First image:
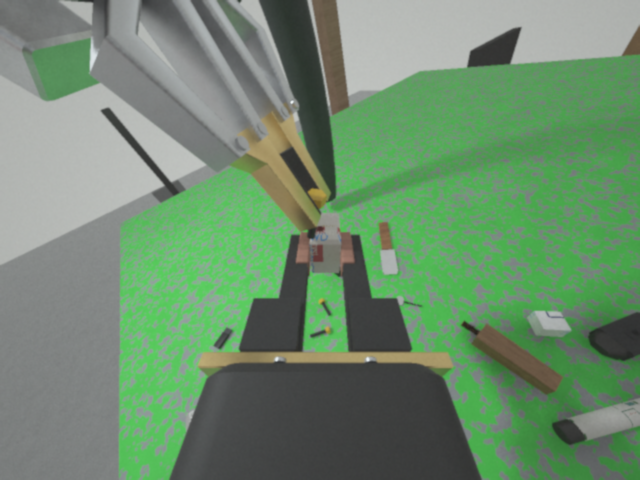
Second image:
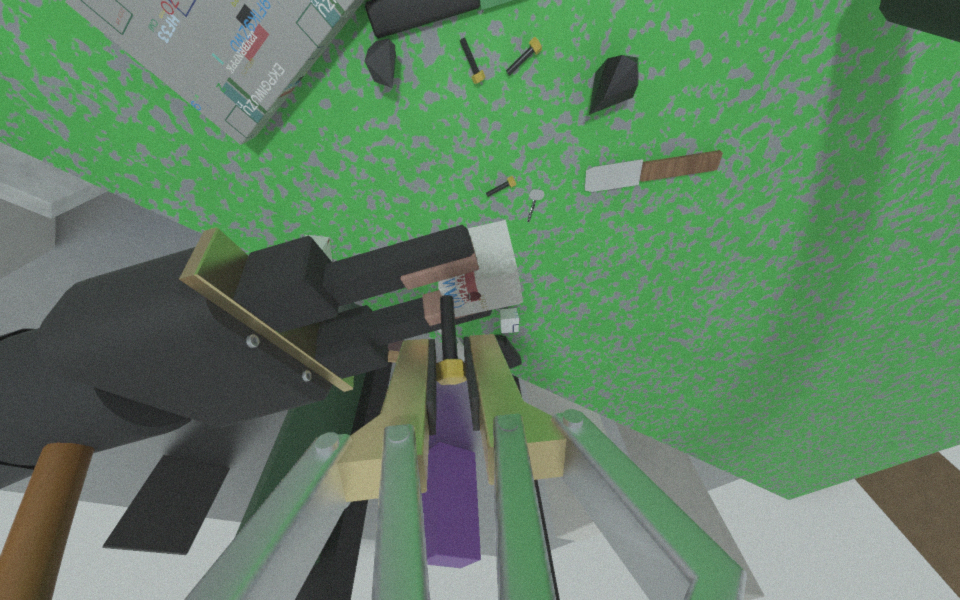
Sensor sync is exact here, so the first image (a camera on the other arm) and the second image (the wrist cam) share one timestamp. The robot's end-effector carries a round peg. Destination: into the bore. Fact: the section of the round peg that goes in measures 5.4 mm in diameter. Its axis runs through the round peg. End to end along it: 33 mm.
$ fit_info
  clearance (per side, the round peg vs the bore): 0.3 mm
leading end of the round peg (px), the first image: (311, 236)
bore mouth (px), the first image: (319, 228)
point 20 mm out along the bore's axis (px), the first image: (319, 204)
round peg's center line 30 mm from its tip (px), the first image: (316, 198)
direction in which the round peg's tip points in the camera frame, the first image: [-0.14, 0.66, 0.74]
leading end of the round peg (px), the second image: (446, 297)
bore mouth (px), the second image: (473, 296)
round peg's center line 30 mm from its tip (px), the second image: (451, 372)
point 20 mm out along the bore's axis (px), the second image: (478, 338)
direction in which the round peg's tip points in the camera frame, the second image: [-0.10, -0.86, 0.50]
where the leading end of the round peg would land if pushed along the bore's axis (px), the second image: (446, 293)
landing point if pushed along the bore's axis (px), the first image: (311, 238)
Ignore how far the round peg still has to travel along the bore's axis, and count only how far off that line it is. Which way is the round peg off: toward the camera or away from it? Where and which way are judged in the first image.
Toward the camera, 9.6 mm.
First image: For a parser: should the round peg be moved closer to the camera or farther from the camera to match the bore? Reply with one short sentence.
It should be moved farther from the camera.
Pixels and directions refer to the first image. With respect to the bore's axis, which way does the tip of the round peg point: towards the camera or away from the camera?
away
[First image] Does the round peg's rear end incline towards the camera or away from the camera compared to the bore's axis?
towards
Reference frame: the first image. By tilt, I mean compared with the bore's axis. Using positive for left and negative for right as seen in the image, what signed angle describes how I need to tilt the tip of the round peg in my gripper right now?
-8°
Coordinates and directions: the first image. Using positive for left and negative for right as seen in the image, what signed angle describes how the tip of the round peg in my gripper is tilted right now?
8°
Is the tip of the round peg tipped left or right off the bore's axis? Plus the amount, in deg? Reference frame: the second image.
0°
